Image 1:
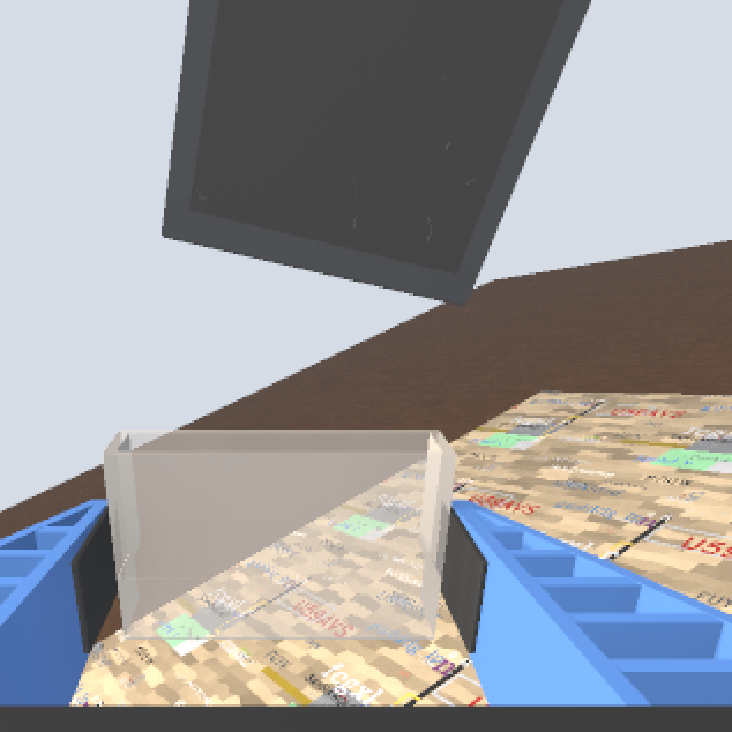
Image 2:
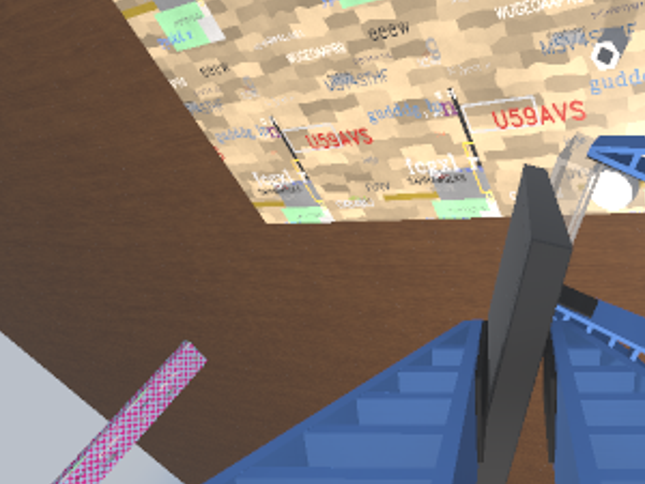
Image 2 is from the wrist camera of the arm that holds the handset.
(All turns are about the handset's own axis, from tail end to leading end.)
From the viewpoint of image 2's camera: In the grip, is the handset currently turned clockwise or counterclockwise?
Clockwise
